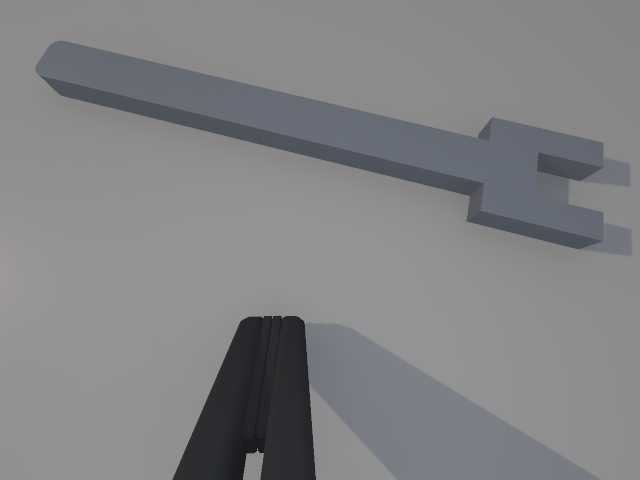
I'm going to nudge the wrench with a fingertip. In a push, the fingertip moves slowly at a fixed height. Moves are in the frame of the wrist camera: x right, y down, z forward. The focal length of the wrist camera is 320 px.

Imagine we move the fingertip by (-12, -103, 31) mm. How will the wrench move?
It slides, and turns clockwise by about 30° (seen from above).

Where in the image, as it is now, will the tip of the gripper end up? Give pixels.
(251, 5)
